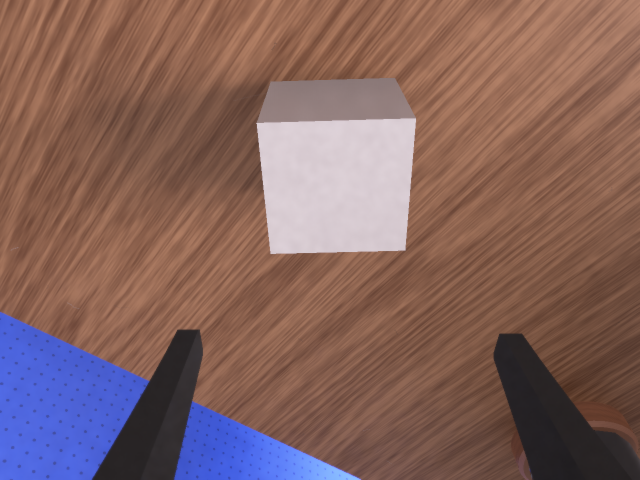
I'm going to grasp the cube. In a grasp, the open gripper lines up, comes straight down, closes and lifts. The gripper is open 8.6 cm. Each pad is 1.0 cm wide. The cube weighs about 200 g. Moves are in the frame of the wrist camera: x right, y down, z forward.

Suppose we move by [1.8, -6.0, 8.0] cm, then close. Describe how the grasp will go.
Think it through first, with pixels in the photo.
Open fingertips: [283, 172] and [469, 175]
Their height above the table: 3.5 cm
Way in: a finger hits the cube at [268, 206].
Answer: A finger hits the cube on the way in.

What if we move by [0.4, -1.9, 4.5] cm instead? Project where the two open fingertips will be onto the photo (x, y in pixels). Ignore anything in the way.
[242, 265] and [464, 268]

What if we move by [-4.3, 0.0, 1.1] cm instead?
[71, 332] and [346, 336]
